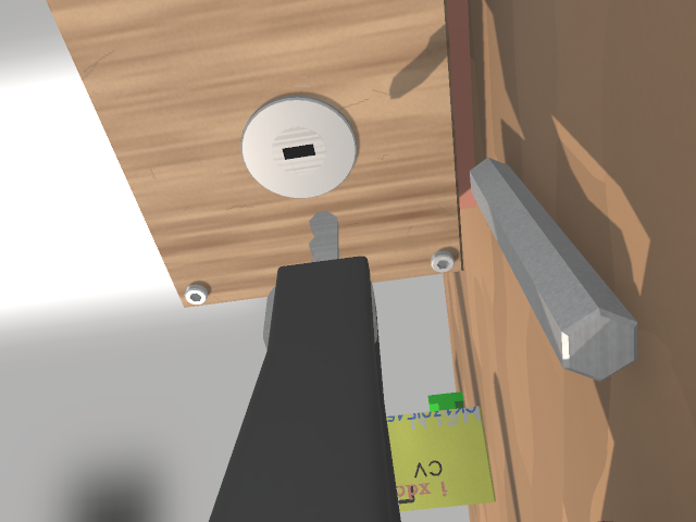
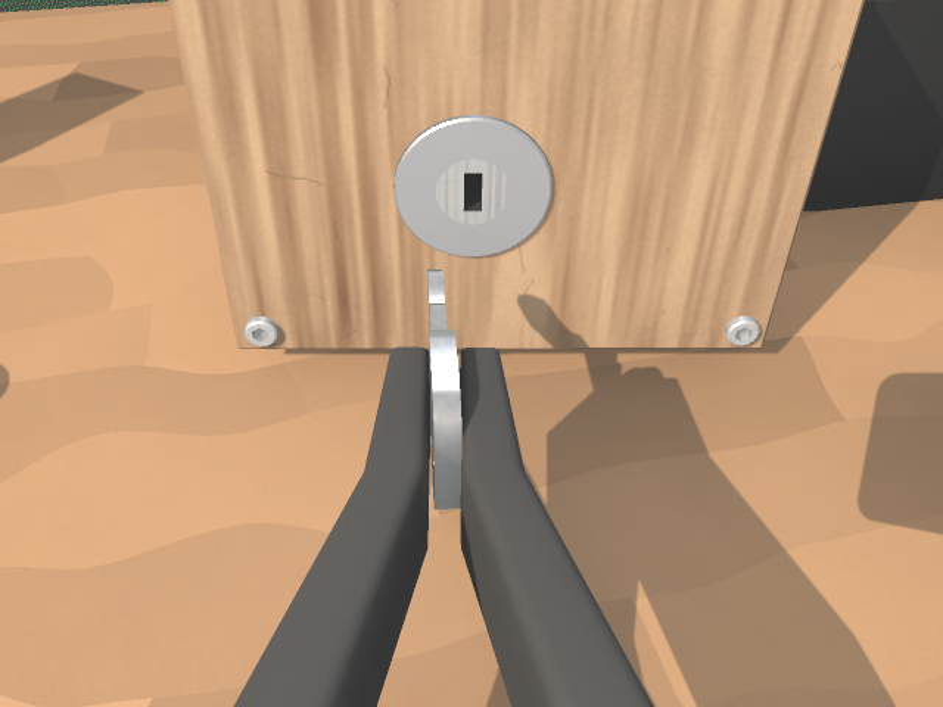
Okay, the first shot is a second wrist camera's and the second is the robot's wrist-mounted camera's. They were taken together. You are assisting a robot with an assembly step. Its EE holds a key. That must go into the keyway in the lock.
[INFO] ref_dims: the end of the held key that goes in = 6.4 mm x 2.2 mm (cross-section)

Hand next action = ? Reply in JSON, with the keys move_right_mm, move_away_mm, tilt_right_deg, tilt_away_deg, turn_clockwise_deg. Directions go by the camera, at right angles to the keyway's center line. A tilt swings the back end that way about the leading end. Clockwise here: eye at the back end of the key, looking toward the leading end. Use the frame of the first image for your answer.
{"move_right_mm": -5.9, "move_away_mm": -5.1, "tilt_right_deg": 0, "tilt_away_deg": 3, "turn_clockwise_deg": 0}
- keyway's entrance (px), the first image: [298, 151]
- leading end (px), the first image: [322, 215]
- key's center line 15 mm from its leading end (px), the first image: [322, 258]
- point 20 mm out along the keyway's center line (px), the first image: [295, 202]
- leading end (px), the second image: [434, 274]
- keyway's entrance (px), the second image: [473, 192]
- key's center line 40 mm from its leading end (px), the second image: [447, 466]
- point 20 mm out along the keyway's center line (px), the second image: [476, 260]
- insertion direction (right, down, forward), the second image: [-0.01, -0.64, 0.77]
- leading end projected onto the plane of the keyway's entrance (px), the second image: [435, 216]
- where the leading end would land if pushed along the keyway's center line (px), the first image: [323, 171]
